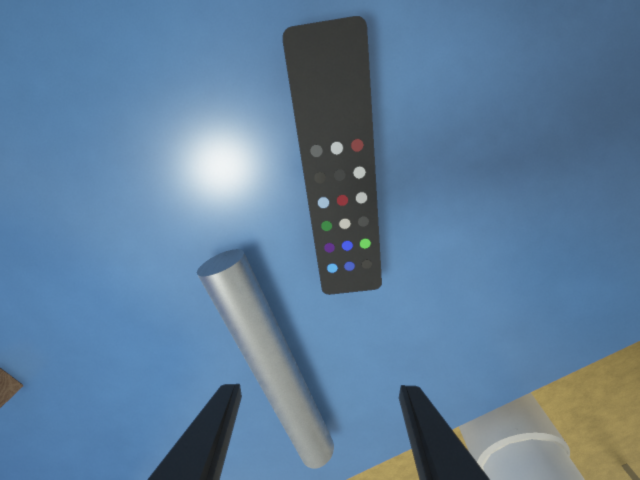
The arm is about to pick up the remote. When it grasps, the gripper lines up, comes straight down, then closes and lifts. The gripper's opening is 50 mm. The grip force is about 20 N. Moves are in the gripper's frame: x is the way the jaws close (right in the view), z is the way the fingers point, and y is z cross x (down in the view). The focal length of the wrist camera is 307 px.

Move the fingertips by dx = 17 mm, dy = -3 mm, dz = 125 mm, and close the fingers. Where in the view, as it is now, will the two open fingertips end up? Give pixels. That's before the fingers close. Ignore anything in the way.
(308, 228) and (382, 228)

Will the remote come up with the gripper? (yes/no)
yes

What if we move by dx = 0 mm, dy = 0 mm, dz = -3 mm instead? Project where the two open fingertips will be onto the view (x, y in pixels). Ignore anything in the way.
(239, 396) and (401, 397)

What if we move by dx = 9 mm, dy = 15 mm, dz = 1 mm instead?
(271, 418) and (419, 419)

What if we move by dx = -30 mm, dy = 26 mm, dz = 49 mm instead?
(209, 340) and (309, 341)

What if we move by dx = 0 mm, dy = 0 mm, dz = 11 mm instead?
(248, 361) and (392, 362)
